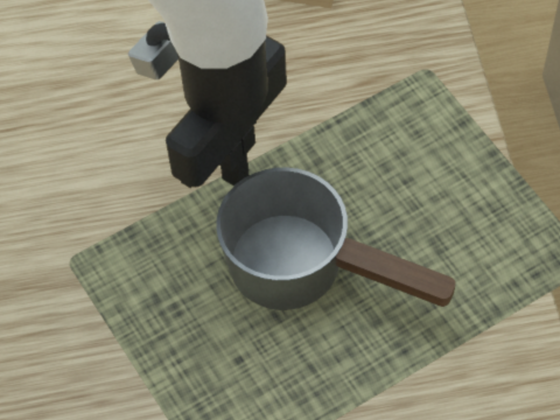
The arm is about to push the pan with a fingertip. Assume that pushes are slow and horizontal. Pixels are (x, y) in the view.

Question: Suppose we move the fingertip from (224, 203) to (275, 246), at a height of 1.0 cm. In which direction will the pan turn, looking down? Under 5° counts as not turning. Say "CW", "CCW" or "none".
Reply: none
